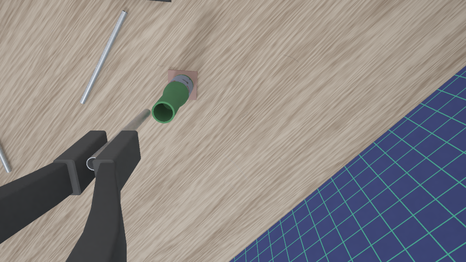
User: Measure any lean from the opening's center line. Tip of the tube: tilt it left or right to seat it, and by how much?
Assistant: Right by 4°
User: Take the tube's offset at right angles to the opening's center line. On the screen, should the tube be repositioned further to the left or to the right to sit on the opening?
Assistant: It should be repositioned further to the right.
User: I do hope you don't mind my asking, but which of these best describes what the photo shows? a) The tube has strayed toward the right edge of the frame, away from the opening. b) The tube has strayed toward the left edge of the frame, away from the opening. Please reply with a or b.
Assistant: b
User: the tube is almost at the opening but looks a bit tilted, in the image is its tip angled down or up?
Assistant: its tip is angled down.
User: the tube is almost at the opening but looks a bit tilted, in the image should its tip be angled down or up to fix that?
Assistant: its tip should be angled up.
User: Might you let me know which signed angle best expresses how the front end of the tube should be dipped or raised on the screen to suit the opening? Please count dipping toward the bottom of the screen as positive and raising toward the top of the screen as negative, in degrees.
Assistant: -7°
